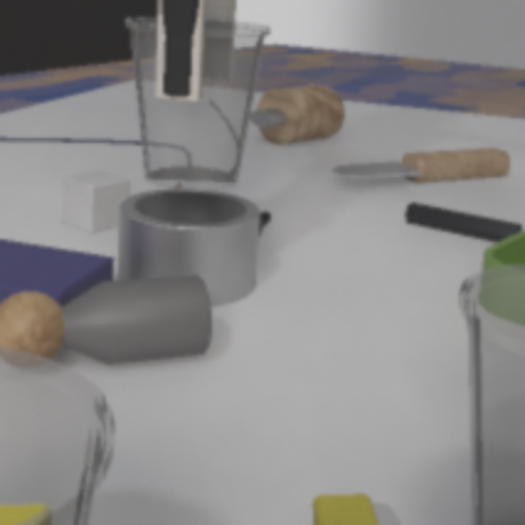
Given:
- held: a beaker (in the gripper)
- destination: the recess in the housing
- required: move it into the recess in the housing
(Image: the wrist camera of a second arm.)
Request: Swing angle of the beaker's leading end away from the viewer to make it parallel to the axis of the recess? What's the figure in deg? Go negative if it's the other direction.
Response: 0.0

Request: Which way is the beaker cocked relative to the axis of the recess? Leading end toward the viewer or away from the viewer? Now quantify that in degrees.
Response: 0.0°

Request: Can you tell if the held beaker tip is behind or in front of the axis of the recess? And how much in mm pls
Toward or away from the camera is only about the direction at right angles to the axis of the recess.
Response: Unclear from this view: somewhere between 2.0 mm in front and 10.0 mm behind. I'd look again from closer, or from another side.

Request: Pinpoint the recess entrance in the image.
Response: [190, 206]

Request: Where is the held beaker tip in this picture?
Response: [191, 179]

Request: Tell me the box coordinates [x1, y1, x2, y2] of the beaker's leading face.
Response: [145, 168, 237, 191]

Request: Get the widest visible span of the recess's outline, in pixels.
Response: 113

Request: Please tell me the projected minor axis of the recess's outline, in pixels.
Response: 32

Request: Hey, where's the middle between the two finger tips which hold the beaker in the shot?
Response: [197, 88]

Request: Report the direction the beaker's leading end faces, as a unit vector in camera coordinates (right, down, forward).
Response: [-0.06, 0.98, 0.20]

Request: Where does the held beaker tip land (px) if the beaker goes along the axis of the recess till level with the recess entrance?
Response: [190, 206]

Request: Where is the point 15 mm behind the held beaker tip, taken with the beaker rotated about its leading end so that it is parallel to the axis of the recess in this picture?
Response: [193, 133]
